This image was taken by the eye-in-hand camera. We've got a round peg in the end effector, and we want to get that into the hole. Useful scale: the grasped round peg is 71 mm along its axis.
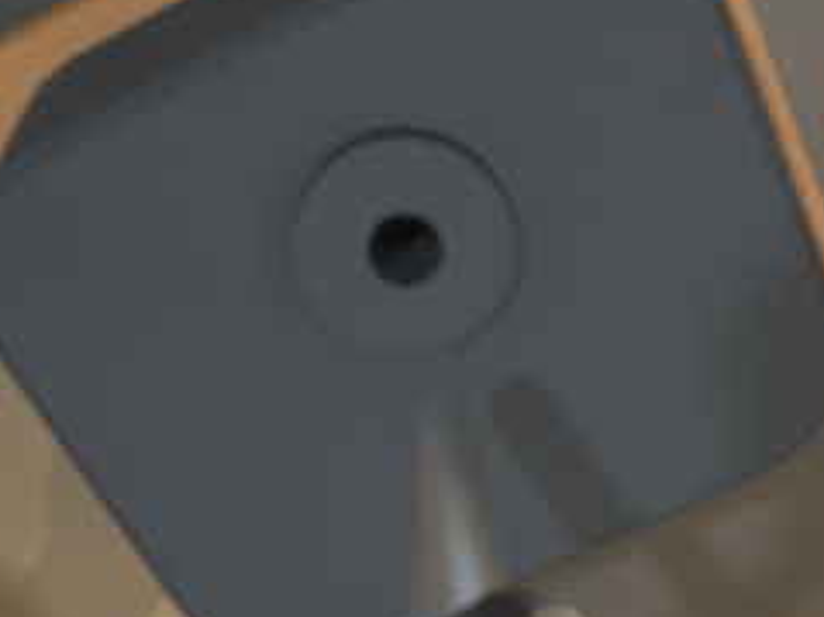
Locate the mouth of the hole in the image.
(405, 250)

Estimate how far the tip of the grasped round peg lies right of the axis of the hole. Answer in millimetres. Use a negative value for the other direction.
1.4

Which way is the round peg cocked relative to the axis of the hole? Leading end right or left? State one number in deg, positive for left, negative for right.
2

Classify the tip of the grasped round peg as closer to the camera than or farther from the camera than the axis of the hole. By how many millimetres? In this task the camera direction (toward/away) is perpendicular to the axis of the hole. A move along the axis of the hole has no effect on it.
farther, 1.8 mm

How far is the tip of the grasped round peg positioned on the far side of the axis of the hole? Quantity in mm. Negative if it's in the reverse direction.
1.8

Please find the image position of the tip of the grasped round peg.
(432, 386)

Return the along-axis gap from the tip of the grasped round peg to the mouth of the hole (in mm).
20.5 mm

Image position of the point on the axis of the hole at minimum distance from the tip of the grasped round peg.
(410, 362)

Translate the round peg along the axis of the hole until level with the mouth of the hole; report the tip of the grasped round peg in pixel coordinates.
(425, 272)

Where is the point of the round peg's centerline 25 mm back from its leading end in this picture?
(457, 575)
